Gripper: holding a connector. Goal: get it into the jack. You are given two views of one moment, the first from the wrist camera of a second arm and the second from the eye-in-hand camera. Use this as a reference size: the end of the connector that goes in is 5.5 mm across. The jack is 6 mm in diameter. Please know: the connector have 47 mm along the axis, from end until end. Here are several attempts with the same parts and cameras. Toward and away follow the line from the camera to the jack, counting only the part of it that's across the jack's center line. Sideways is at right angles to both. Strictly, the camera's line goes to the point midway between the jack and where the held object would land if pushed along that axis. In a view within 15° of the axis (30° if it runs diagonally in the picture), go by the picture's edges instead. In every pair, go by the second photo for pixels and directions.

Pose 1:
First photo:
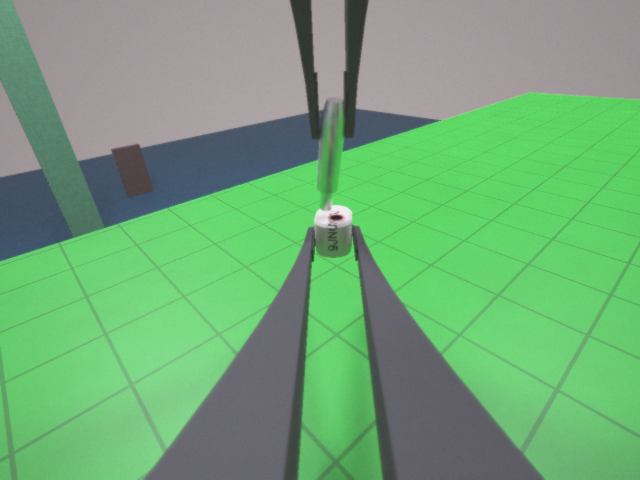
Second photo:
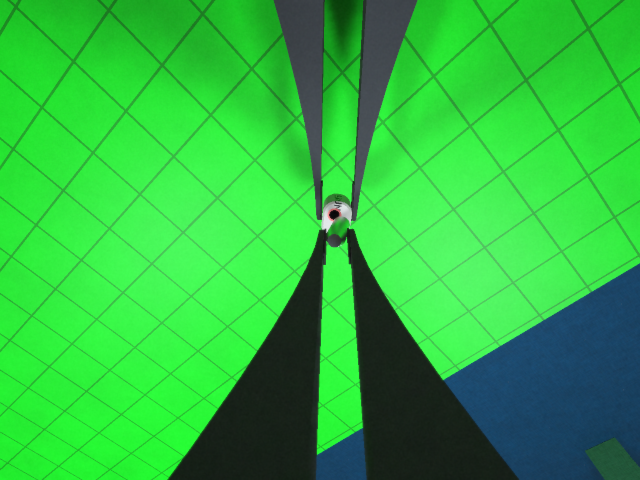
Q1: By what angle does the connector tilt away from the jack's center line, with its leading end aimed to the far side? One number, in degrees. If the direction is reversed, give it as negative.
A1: +11

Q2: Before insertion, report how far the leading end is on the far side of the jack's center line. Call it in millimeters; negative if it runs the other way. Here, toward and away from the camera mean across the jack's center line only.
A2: +2.8
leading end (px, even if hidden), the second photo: (342, 221)
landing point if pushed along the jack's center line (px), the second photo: (342, 219)

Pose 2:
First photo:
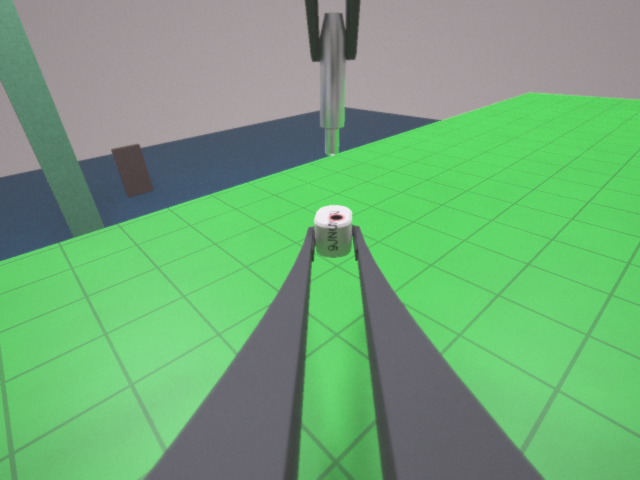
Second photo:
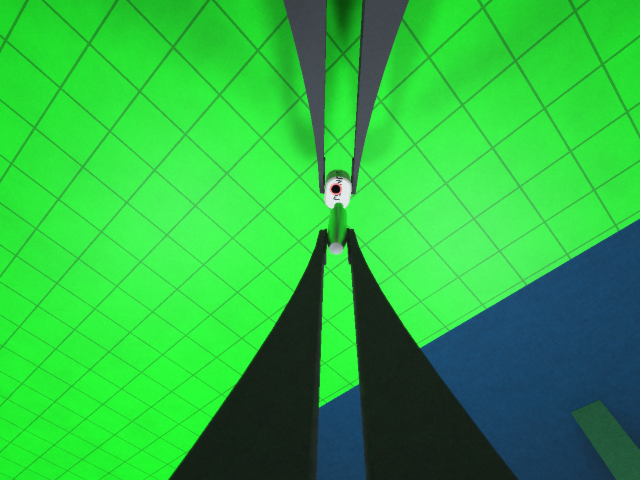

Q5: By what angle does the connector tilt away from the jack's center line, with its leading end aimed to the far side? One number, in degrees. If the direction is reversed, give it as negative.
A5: 0

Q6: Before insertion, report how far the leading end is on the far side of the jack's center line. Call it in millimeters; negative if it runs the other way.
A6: -0.2
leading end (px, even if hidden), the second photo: (338, 206)
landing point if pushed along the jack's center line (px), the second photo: (338, 188)

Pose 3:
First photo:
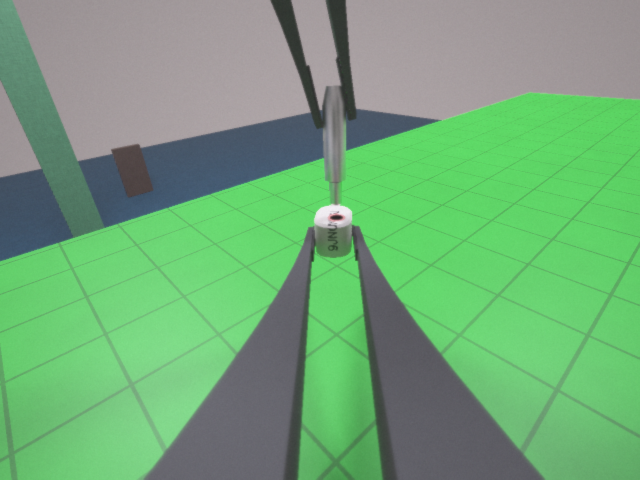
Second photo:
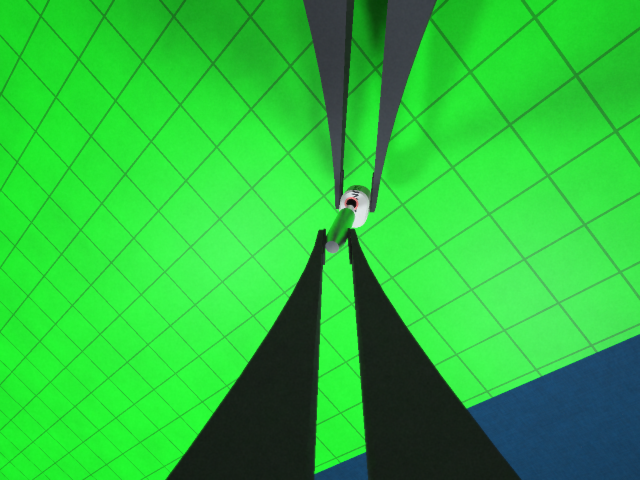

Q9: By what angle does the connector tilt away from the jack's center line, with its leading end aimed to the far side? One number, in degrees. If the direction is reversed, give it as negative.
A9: -5

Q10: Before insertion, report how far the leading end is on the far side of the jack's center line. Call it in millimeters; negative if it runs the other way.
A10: +1.3
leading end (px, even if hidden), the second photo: (349, 208)
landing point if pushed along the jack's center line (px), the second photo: (351, 206)
